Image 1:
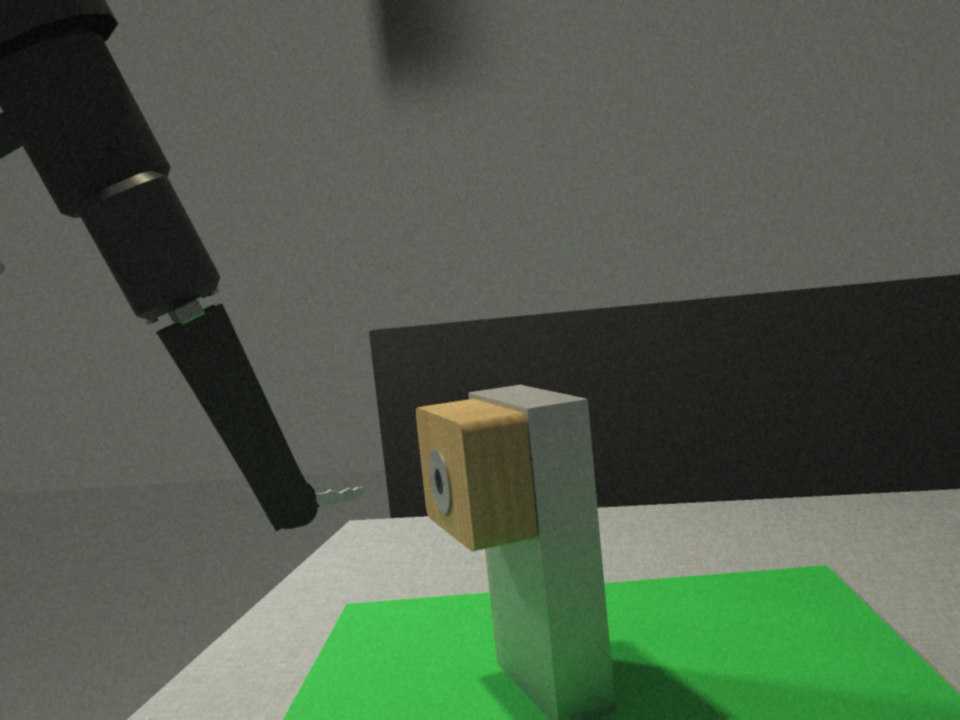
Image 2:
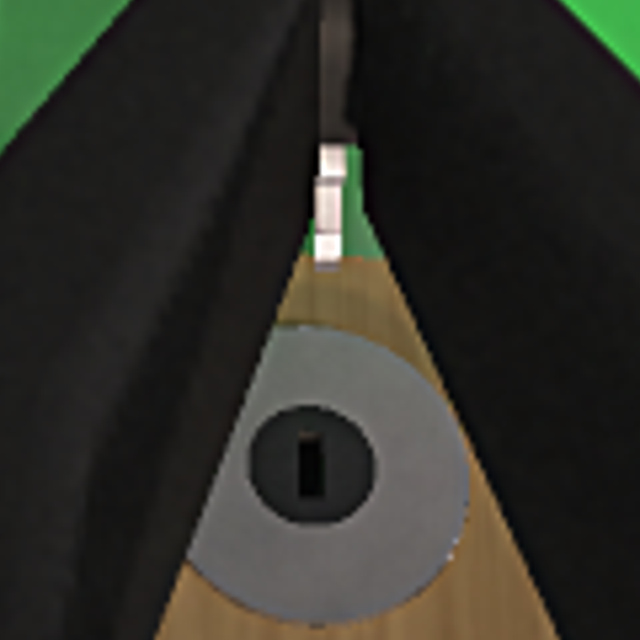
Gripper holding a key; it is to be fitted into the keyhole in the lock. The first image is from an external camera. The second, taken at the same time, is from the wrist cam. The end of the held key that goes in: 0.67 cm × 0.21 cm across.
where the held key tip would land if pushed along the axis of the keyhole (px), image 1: (438, 476)
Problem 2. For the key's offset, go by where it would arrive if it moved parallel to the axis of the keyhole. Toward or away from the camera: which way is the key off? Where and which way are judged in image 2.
Toward the camera
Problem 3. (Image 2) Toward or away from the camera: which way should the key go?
Away from the camera
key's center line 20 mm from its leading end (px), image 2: (332, 105)
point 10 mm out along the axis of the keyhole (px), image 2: (316, 406)
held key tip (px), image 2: (326, 261)
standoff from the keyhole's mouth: 36.1 mm
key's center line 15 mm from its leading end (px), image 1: (332, 496)
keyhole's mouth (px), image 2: (311, 464)
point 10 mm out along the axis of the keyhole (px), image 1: (418, 485)
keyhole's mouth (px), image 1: (438, 481)
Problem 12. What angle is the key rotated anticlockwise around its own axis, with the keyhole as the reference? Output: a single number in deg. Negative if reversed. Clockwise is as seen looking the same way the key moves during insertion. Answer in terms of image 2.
0
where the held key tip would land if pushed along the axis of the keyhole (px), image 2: (307, 489)
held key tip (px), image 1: (364, 489)
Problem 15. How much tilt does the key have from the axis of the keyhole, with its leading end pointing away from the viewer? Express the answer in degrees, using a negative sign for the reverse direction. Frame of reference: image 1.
+1
